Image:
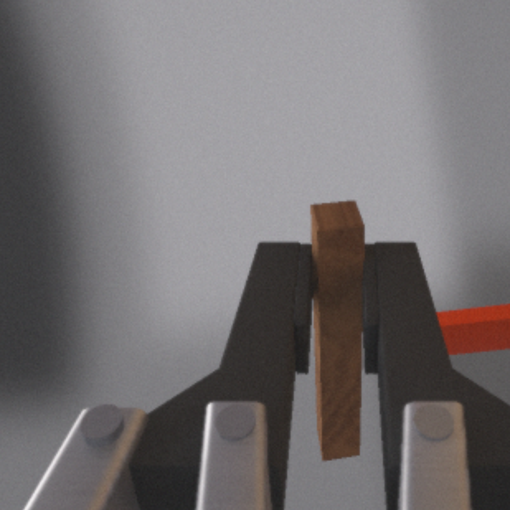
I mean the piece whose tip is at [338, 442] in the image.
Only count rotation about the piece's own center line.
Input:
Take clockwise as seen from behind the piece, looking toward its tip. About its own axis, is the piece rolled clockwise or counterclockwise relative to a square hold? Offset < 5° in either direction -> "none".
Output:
Counterclockwise
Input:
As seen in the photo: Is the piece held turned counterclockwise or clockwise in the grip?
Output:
Counterclockwise
